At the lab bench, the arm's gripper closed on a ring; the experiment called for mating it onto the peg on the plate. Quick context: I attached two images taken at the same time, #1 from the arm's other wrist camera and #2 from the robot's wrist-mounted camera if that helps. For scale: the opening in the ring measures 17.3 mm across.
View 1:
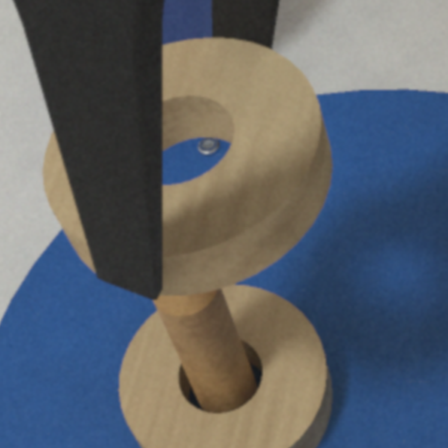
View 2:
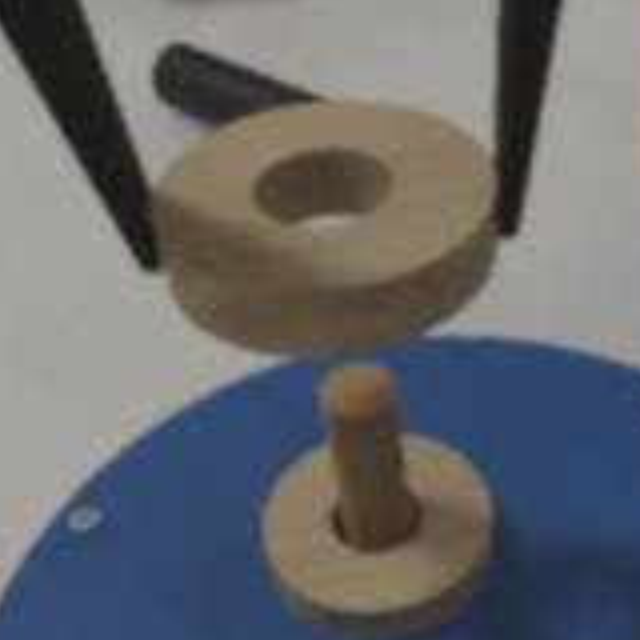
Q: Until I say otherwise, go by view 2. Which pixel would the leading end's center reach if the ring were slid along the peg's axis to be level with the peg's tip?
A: (360, 435)
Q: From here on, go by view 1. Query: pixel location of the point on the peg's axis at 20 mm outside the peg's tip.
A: (157, 221)
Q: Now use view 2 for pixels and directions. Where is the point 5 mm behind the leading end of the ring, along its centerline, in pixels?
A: (328, 219)
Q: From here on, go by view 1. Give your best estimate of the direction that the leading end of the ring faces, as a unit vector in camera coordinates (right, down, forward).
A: [0.32, 0.66, 0.68]
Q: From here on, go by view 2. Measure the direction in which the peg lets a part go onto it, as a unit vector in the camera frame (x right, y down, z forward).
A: [0.04, 0.62, 0.78]
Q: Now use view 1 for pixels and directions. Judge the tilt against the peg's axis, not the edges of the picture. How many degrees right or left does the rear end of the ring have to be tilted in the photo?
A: 2° right.
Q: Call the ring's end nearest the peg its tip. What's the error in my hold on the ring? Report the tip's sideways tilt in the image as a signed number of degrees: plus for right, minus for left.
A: 2°
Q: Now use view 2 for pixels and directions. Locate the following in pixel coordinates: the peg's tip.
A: (358, 389)
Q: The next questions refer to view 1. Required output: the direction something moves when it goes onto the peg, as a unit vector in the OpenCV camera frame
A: [0.29, 0.65, 0.70]
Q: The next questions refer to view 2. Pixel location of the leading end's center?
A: (333, 253)
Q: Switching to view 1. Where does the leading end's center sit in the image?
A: (193, 180)
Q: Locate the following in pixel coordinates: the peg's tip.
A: (184, 286)
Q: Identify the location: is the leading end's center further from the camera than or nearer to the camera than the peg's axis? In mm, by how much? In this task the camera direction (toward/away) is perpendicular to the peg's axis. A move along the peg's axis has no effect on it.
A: nearer, 6.5 mm
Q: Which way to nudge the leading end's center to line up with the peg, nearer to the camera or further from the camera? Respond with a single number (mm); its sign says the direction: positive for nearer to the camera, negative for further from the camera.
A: -6.5
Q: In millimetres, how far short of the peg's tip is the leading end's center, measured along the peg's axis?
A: 34.1 mm
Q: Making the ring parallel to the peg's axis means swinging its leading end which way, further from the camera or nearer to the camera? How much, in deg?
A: further, 2°
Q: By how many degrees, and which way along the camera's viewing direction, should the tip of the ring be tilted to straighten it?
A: 2° away from the camera
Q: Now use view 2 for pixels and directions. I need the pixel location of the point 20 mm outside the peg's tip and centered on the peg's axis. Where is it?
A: (343, 290)
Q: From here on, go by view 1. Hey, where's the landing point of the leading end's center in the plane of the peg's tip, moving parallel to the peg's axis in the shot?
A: (235, 299)
